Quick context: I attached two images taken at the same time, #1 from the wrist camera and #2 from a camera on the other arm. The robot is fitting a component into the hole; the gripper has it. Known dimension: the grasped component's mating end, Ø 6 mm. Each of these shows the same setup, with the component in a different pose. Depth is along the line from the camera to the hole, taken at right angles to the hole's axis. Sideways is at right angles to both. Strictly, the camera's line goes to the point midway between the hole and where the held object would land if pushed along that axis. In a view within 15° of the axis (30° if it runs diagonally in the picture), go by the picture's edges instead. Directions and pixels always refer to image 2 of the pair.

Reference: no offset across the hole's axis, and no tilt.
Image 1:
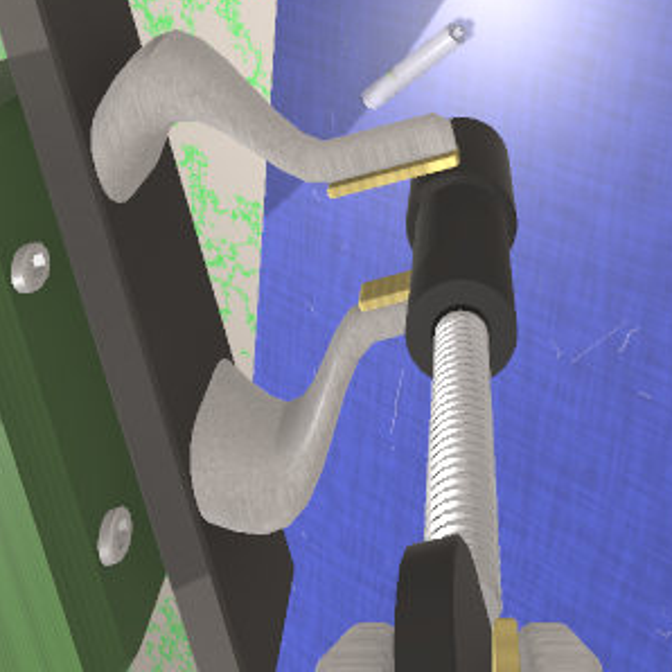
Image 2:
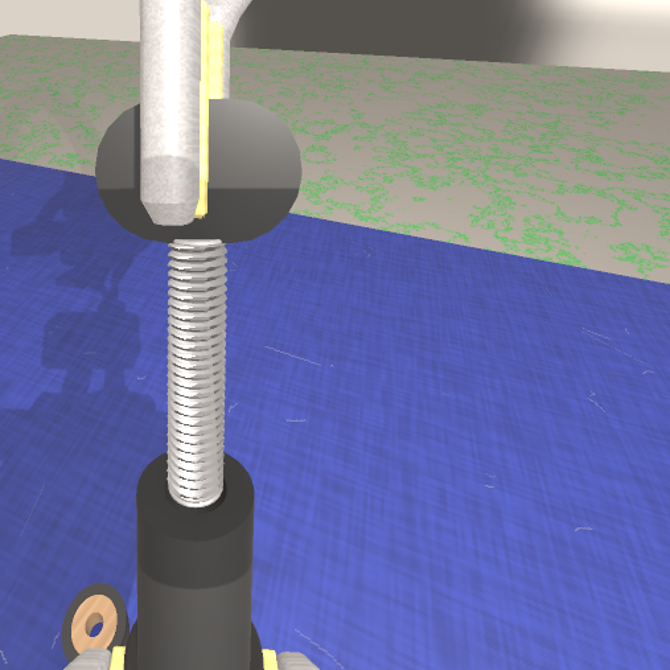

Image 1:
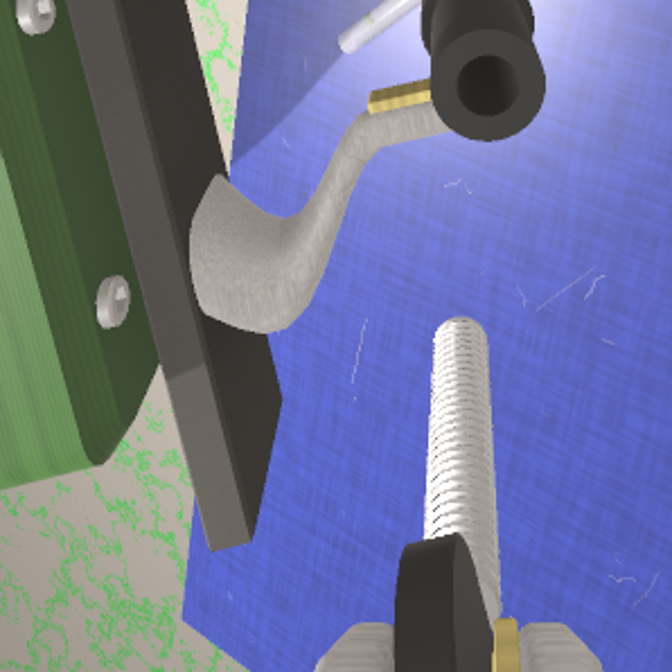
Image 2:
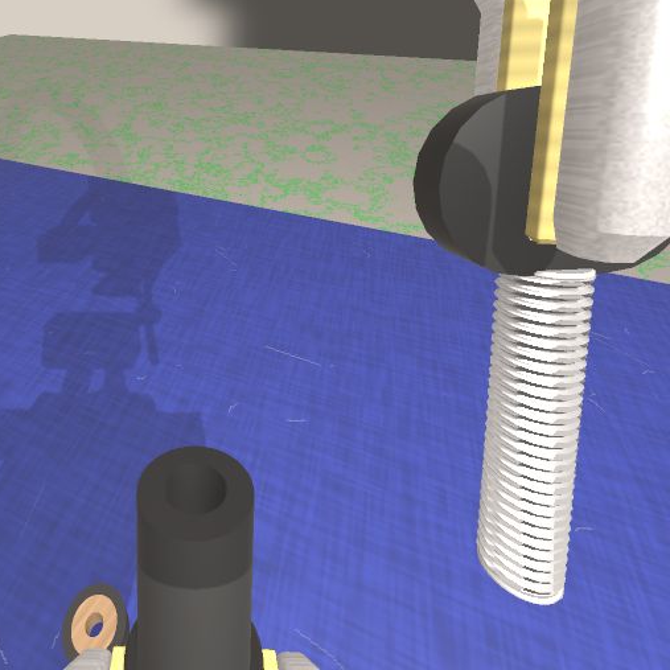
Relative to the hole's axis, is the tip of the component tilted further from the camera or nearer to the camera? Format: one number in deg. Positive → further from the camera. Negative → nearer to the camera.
+2
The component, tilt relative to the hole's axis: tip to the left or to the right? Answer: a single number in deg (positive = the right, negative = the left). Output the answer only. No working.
+2
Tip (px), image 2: (517, 569)
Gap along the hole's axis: 0.3 mm

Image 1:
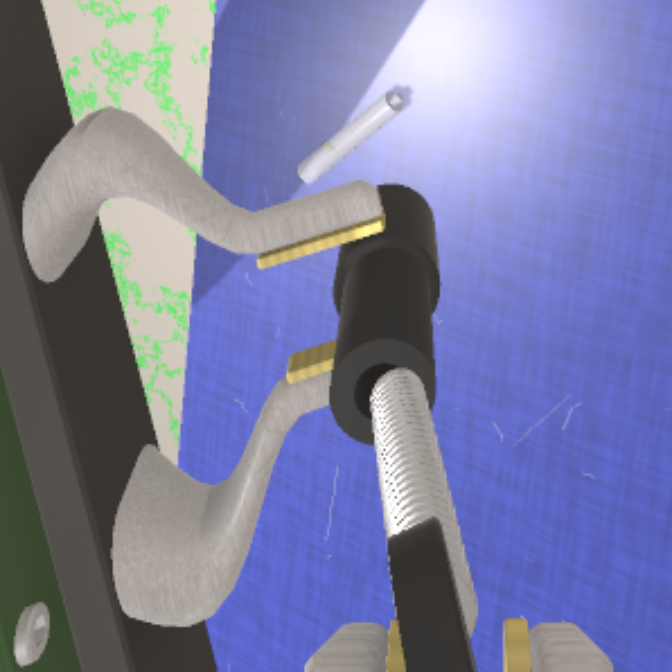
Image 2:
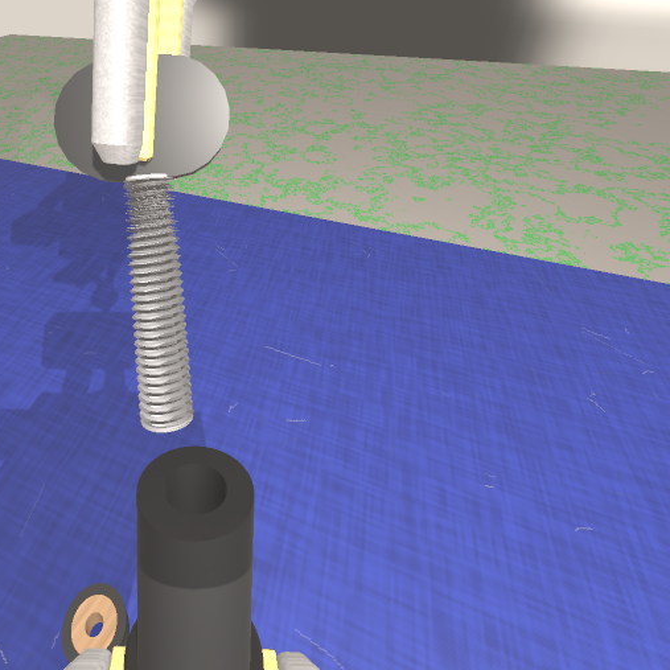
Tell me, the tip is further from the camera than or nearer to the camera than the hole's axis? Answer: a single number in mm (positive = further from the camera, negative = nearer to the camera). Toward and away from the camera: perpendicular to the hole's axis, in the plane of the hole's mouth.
+2.7
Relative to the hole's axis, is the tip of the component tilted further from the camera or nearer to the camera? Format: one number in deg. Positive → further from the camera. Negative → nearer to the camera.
-8
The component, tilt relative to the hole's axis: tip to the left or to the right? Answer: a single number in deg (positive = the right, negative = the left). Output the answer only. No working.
+5
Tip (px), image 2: (167, 419)
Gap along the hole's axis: 5.8 mm
